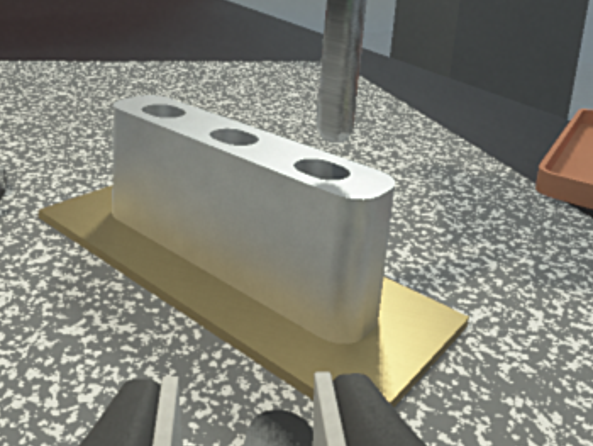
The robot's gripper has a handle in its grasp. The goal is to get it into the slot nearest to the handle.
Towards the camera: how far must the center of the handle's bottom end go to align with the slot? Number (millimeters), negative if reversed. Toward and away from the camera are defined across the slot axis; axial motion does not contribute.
-1.4

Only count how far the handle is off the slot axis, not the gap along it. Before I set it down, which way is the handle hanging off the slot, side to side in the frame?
Right

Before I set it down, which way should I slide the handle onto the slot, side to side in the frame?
Left

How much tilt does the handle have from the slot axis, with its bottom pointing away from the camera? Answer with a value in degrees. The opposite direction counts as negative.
0

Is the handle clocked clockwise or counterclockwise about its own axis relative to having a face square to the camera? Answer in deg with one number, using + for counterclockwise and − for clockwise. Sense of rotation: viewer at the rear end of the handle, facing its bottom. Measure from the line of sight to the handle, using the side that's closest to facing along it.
-32
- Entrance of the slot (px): (321, 169)
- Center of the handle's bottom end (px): (333, 139)
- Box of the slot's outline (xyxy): [293, 158, 350, 180]
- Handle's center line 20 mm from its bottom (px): (339, 76)
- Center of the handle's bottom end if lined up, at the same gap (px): (324, 136)
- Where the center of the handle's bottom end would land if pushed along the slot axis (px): (330, 171)
